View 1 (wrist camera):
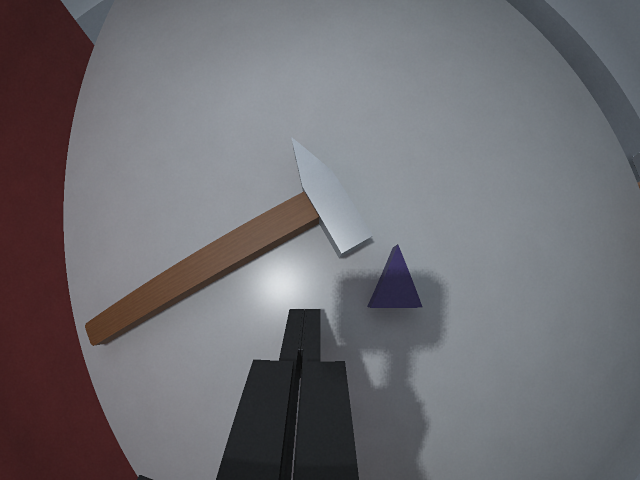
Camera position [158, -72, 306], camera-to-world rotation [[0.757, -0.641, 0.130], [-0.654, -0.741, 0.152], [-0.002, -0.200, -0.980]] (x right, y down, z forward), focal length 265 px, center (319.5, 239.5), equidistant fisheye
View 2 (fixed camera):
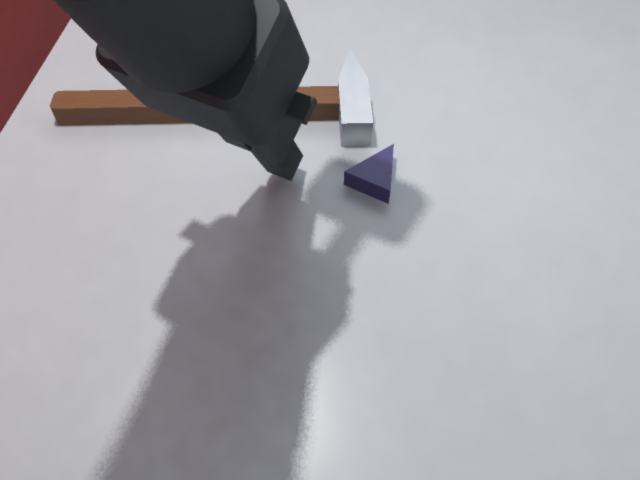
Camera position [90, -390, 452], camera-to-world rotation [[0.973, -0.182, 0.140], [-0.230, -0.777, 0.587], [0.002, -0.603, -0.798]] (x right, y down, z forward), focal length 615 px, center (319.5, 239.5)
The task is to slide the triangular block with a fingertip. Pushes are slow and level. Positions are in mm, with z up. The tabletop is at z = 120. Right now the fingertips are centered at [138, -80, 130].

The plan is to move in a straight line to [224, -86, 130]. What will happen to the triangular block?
It slides, and turns clockwise by about 20° (seen from above).

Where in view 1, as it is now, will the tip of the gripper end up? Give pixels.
[404, 245]

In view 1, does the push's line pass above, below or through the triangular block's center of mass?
Above it

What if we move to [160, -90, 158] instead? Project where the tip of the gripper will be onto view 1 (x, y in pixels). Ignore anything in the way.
[344, 316]

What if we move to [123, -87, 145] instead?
[292, 348]
